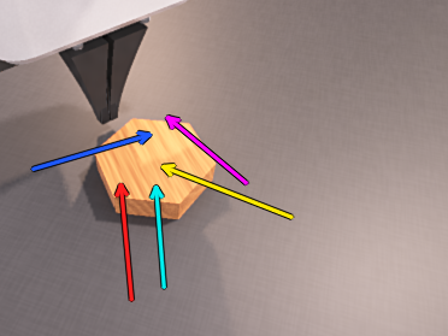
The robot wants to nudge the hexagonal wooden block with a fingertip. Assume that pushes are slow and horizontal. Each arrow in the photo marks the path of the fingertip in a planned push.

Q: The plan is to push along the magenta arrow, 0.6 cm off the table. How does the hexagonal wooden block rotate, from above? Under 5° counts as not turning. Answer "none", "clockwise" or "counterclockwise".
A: counterclockwise
